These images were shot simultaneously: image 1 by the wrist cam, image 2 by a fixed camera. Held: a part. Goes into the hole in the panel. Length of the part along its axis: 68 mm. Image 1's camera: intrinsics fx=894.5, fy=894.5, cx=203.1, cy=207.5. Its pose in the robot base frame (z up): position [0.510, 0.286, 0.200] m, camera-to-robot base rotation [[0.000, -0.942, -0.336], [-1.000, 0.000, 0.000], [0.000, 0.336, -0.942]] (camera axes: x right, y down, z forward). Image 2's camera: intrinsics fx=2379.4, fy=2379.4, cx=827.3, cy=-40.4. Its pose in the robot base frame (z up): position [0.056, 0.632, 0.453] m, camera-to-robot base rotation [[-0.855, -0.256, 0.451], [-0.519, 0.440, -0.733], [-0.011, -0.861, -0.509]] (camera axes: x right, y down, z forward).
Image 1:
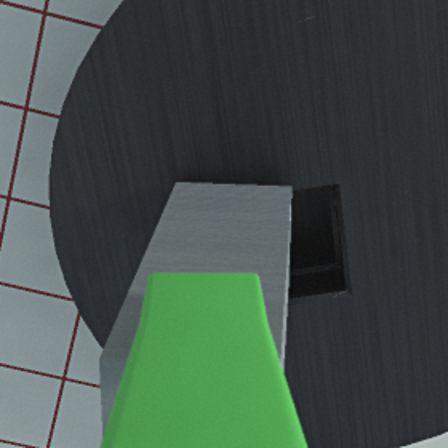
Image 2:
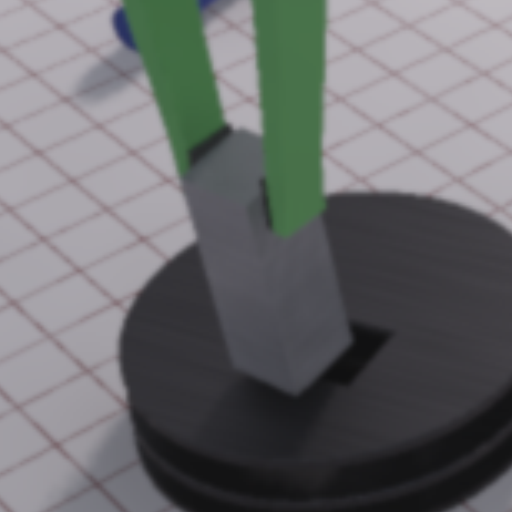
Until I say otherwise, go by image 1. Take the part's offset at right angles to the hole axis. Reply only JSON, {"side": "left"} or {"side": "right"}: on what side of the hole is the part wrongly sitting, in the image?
{"side": "left"}
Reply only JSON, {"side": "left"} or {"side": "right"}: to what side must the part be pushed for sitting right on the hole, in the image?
{"side": "right"}
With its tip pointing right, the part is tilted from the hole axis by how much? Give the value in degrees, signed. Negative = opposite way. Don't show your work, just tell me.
7
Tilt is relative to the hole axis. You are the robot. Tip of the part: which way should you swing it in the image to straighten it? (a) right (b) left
b
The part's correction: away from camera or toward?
Away from the camera.
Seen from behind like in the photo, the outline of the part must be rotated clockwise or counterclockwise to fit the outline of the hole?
counterclockwise
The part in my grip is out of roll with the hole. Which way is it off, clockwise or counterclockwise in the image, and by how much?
Clockwise, by 9°.
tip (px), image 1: (233, 238)
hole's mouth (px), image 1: (285, 250)
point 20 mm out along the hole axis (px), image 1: (294, 291)
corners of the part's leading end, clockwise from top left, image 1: (176, 182), (292, 186), (288, 292), (177, 286)
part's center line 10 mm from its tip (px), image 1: (228, 258)
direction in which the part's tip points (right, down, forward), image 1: [0.11, -0.35, 0.93]
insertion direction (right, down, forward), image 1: [0.00, -0.34, 0.94]
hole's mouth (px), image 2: (333, 348)
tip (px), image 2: (293, 354)
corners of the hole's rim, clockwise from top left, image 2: (320, 313), (391, 332), (347, 384), (274, 363)
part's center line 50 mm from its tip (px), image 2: (256, 218)
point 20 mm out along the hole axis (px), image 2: (324, 290)
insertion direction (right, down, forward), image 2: [0.01, 0.86, 0.51]
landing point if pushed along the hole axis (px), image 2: (294, 365)
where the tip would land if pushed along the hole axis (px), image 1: (232, 230)
